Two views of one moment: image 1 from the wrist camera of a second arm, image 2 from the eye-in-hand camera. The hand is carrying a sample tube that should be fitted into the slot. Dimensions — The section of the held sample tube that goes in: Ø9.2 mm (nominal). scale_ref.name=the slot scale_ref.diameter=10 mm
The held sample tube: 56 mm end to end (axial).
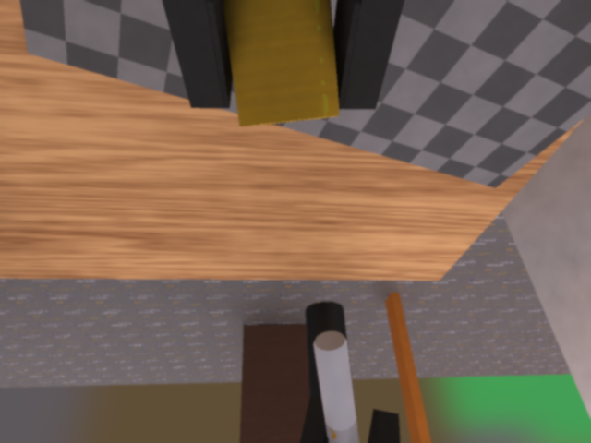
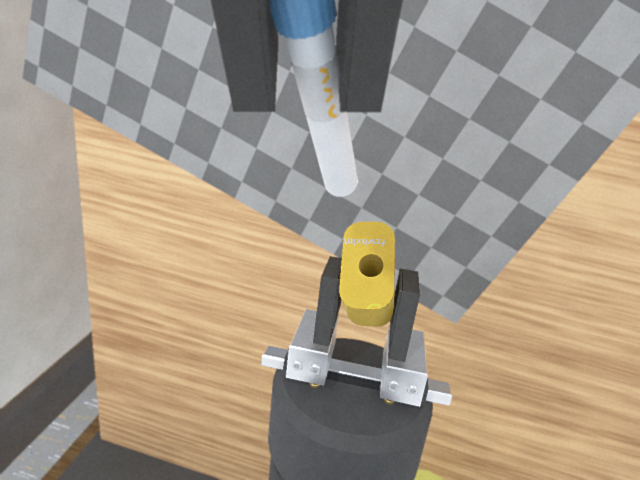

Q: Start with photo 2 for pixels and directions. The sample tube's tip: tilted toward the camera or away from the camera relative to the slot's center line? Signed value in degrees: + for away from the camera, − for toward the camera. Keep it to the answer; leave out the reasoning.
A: -6
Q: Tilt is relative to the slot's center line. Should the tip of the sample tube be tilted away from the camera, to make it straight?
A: Yes
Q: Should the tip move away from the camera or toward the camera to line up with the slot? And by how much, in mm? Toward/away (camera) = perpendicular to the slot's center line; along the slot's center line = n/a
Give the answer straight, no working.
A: 1.6 mm toward
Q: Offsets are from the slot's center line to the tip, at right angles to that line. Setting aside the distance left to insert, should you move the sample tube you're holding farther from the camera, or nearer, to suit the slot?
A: Nearer
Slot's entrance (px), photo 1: x=287, y=121
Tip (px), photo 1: x=329, y=340
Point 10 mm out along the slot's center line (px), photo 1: x=292, y=163
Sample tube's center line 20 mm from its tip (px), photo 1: x=337, y=397
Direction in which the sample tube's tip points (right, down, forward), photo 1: [-0.14, -0.93, -0.34]
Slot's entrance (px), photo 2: x=371, y=265
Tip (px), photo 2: x=341, y=184
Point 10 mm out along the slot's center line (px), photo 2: x=369, y=255
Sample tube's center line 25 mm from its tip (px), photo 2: x=327, y=116
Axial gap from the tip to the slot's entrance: 58.9 mm
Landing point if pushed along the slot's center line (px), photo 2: x=358, y=263
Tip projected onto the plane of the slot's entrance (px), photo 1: x=308, y=119
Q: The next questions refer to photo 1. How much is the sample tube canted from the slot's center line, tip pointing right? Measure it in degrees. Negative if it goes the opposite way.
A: -2
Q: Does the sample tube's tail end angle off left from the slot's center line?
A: No
